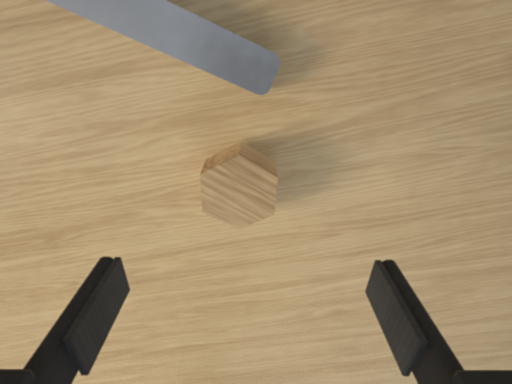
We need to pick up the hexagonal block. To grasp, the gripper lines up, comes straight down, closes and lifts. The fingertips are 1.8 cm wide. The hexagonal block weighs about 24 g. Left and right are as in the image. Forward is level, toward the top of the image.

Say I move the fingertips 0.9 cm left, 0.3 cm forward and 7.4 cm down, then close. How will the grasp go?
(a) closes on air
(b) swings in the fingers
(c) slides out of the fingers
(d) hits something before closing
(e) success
e

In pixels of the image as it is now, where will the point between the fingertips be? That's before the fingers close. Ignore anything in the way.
[235, 183]
